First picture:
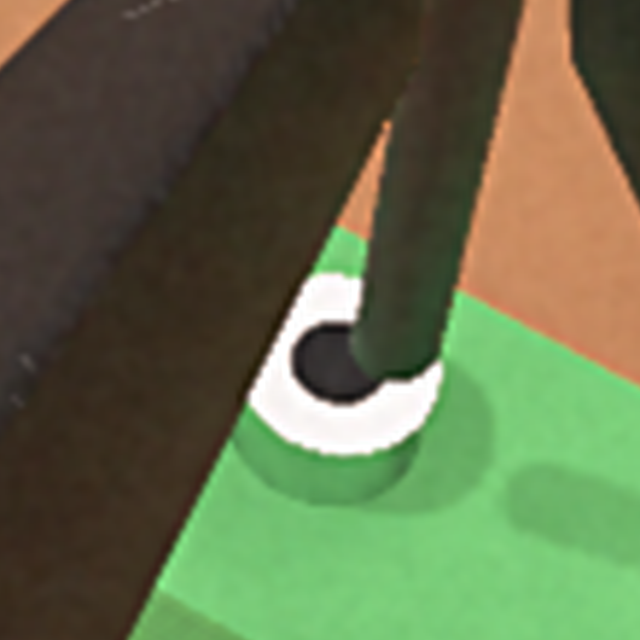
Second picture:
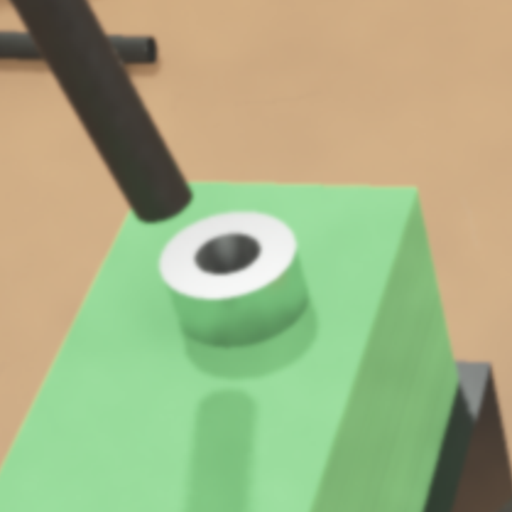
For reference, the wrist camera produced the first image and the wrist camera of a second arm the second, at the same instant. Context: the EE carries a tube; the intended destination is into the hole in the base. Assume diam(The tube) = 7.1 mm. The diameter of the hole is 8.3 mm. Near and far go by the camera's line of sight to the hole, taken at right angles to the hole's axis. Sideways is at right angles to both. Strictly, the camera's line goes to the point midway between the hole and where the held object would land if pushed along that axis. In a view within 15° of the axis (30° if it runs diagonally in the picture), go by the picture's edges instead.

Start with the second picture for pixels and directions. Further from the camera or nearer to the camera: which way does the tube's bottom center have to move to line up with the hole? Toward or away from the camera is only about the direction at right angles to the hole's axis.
further
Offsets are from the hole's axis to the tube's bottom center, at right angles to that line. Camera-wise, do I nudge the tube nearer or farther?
farther
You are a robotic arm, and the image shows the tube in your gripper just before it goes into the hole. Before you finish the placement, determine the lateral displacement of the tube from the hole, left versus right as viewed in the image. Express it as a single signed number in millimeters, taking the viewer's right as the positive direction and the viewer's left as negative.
-5 mm
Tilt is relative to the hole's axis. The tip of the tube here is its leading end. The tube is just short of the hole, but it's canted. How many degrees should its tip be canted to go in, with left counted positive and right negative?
+9°
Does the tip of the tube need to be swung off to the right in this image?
No.
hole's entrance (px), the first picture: (338, 362)
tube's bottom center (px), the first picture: (396, 341)
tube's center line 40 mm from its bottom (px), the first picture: (449, 91)
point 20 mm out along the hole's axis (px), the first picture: (374, 219)
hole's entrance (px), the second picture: (227, 254)
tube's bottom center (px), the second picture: (164, 203)
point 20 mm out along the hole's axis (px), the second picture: (186, 121)
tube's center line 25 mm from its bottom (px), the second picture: (63, 26)
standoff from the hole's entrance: 12 mm
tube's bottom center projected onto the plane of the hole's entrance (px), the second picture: (189, 280)
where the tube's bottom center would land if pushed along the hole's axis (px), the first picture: (374, 423)
